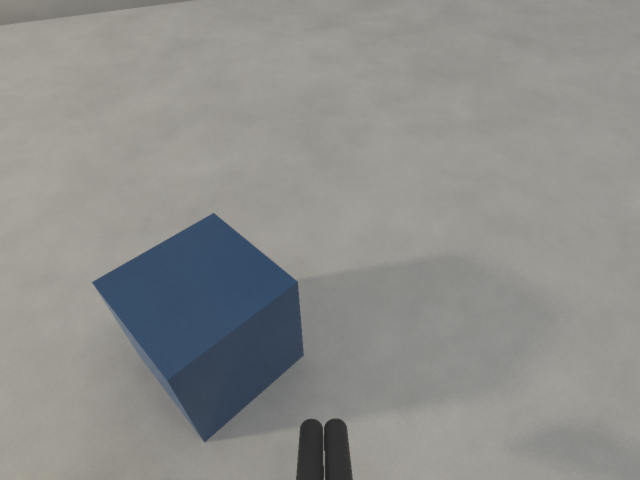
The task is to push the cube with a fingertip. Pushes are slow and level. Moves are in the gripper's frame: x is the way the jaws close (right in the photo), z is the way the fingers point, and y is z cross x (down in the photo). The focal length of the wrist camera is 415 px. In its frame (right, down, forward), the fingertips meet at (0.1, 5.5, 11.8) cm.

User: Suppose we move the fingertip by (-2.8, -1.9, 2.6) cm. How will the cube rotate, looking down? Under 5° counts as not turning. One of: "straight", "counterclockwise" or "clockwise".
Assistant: straight

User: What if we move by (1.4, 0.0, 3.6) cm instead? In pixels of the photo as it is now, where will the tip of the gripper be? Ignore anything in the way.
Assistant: (359, 372)

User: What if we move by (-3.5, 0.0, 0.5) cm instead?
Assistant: (206, 425)
